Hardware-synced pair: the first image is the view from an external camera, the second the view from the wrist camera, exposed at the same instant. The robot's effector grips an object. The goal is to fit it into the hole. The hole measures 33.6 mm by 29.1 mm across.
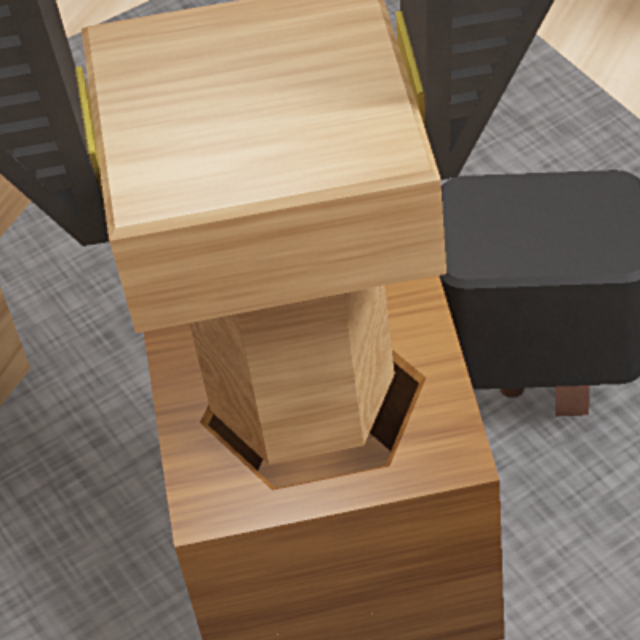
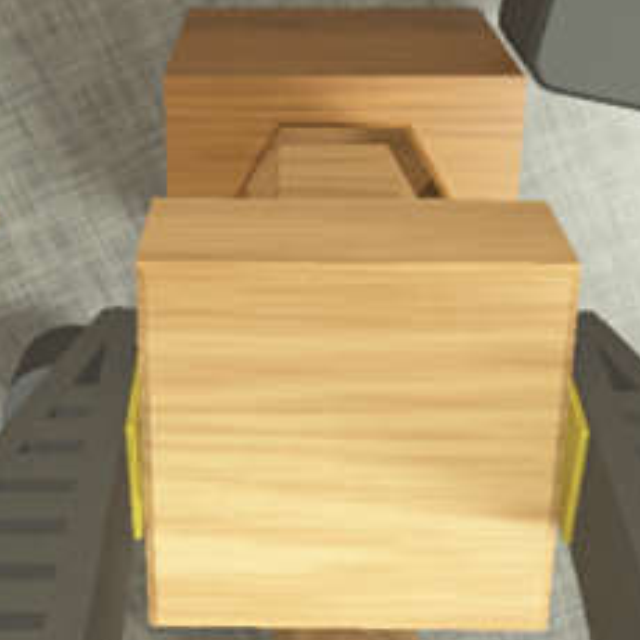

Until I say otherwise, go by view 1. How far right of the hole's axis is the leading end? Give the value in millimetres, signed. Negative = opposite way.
-1.5
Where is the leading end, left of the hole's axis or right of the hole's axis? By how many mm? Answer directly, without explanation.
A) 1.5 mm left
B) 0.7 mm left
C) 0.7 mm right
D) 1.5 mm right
A
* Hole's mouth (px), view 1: [313, 399]
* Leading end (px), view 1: [302, 392]
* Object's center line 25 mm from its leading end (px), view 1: [284, 283]
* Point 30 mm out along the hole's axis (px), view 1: [292, 268]
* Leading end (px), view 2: [331, 230]
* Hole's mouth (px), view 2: [341, 228]
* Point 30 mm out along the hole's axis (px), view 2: [351, 319]
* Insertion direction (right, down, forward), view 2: [0.03, -0.36, 0.93]
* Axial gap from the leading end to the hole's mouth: 1.8 mm
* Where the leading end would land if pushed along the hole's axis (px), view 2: [331, 225]
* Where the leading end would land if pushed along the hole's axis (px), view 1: [304, 399]
